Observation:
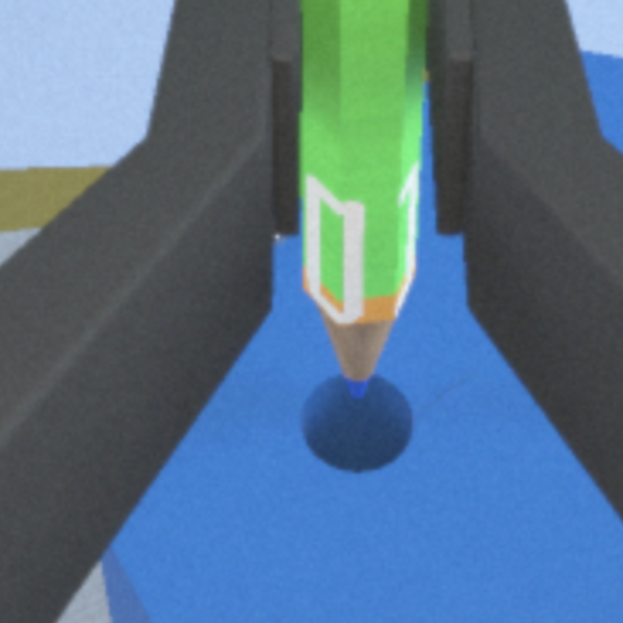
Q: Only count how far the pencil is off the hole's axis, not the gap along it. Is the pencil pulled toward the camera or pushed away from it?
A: pushed
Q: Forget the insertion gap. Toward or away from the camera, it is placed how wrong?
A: Too far away from the camera
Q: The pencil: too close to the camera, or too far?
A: Too far
